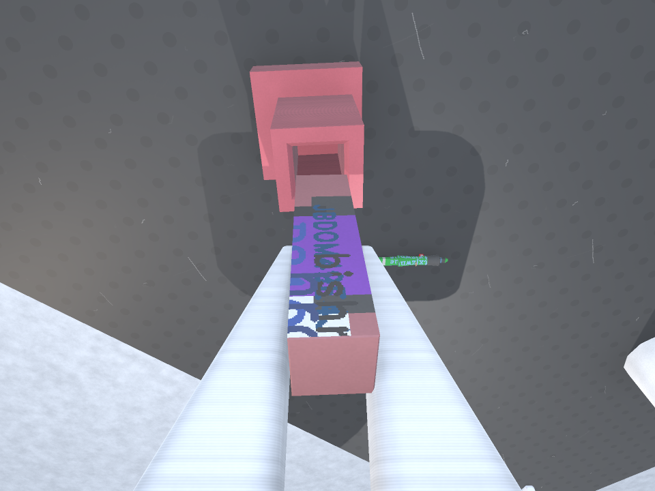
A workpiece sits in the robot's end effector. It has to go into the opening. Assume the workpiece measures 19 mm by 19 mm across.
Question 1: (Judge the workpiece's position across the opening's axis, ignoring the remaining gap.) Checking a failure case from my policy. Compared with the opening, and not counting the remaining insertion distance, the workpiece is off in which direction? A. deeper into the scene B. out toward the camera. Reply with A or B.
A
